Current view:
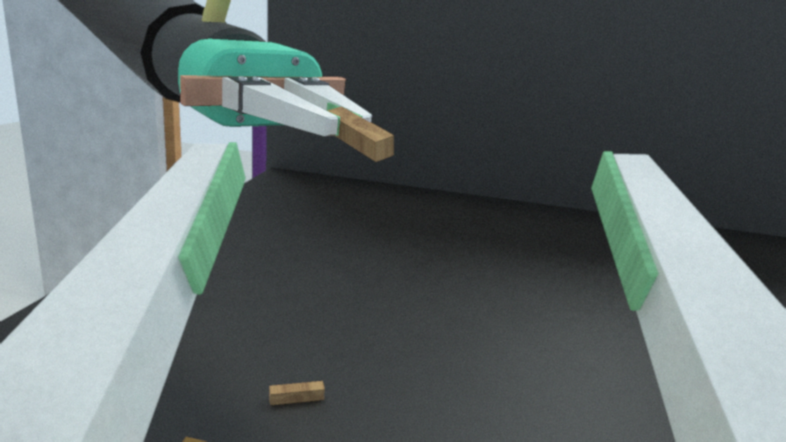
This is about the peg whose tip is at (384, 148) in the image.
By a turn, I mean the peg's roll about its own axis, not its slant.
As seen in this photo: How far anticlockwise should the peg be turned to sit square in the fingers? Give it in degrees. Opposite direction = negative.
-13.4

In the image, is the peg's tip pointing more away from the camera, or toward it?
toward

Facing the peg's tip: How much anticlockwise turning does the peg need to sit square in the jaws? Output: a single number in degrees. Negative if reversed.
-13.4

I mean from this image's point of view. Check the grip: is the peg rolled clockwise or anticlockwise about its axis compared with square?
anticlockwise
